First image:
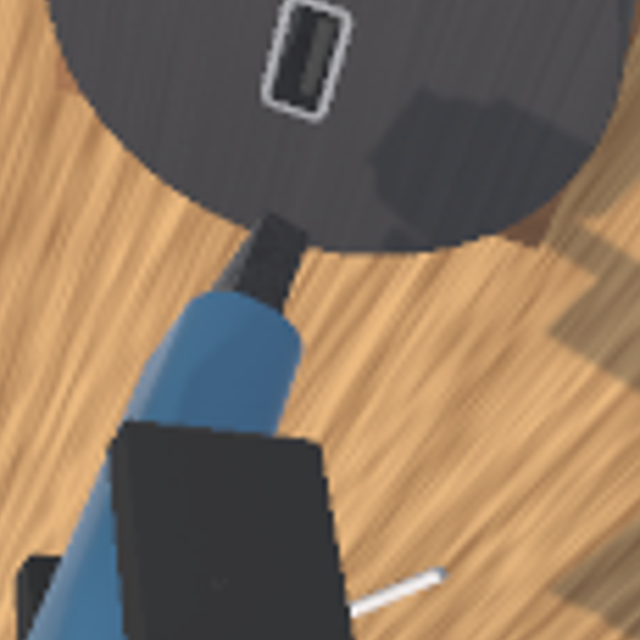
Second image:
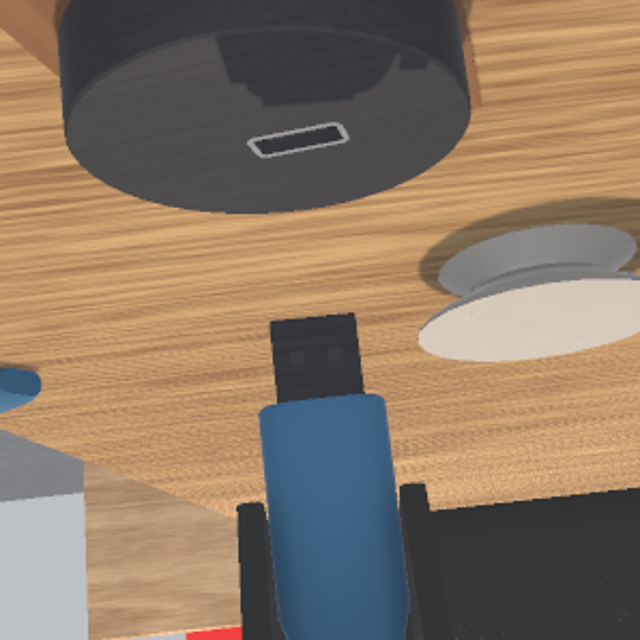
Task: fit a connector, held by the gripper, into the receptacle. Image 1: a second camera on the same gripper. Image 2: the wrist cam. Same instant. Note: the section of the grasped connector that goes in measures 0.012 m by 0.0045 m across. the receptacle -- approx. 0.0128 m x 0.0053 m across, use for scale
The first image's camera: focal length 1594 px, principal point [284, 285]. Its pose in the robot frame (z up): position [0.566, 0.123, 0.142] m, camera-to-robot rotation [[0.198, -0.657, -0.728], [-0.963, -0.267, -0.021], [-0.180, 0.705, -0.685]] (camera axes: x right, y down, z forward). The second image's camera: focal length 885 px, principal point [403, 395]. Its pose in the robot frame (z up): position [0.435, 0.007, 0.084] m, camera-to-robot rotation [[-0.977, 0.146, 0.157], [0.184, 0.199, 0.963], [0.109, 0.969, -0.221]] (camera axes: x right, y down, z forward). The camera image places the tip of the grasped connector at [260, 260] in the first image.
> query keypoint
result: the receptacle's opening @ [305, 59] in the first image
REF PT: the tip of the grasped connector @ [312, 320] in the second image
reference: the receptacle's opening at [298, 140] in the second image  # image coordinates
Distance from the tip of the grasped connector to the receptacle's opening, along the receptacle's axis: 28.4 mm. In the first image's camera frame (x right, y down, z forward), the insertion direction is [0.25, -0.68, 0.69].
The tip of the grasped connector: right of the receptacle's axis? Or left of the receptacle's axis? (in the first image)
right

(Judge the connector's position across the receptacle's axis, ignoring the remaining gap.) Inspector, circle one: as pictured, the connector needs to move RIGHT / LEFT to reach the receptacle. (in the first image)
Left

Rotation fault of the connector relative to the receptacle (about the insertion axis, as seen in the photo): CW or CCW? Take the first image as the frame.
CW

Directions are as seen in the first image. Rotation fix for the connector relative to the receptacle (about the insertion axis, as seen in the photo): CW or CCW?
CCW

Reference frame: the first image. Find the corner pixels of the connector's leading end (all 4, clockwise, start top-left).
[266, 207], [312, 232], [254, 309], [211, 286]

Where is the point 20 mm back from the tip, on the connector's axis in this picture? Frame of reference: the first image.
[194, 431]

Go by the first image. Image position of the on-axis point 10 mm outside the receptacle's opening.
[280, 120]

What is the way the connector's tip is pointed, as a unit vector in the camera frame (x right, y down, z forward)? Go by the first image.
[0.25, -0.68, 0.68]

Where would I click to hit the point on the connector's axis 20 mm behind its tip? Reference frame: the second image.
[328, 460]

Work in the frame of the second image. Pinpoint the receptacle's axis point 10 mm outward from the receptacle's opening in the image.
[305, 203]

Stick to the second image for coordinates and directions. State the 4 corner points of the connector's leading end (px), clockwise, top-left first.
[268, 320], [355, 311], [354, 319], [270, 328]

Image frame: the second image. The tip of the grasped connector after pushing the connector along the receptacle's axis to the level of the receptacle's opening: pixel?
[291, 132]

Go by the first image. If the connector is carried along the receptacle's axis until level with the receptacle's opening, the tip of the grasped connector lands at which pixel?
[334, 67]
